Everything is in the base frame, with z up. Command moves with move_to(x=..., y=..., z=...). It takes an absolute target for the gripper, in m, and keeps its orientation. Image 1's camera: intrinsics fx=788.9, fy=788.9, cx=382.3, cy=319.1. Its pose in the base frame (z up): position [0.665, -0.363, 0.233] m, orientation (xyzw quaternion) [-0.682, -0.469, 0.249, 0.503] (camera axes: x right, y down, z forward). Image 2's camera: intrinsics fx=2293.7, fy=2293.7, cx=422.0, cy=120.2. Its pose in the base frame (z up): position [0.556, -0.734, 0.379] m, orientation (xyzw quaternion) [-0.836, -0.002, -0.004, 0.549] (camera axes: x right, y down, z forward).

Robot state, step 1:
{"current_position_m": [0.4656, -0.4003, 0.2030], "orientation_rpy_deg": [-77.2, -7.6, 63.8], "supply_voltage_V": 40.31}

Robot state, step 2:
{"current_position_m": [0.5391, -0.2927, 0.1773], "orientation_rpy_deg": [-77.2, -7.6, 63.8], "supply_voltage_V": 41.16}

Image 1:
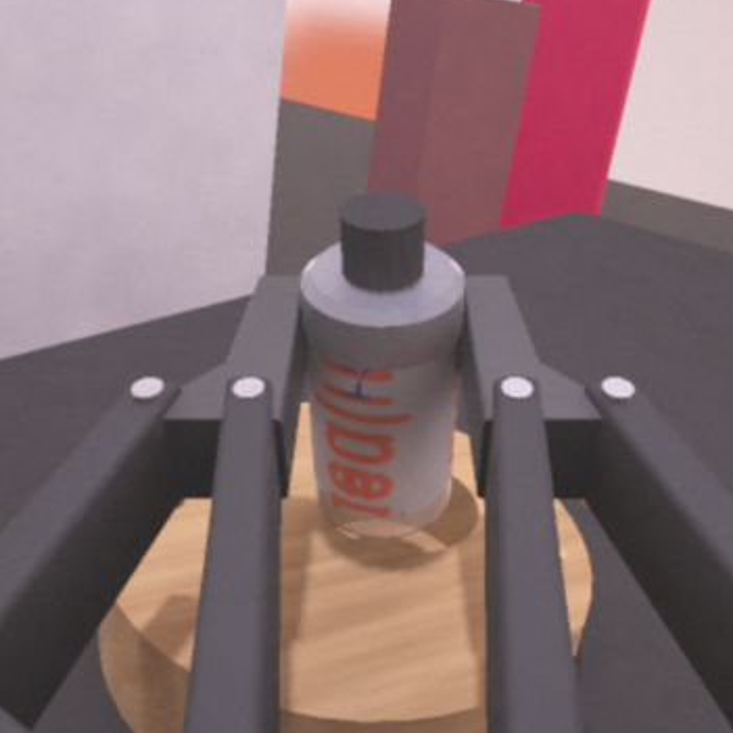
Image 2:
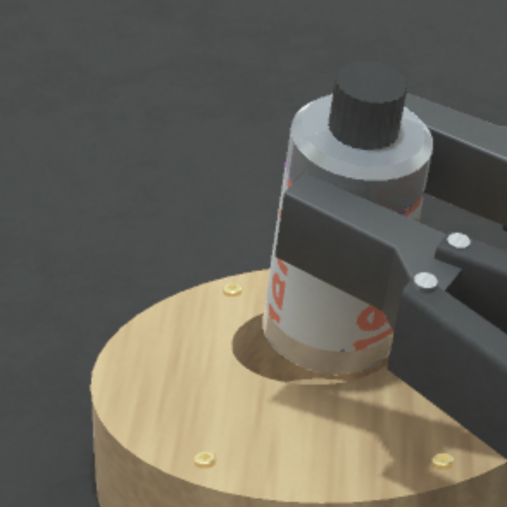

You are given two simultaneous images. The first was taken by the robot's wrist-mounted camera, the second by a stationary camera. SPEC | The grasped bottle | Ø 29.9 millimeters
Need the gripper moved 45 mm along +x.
move_to(x=0.5841, y=-0.2927, z=0.1773)
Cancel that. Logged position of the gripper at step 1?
[0.4656, -0.4003, 0.2030]
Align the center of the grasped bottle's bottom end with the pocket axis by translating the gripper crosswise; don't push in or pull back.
move_to(x=0.5359, y=-0.2864, z=0.1773)
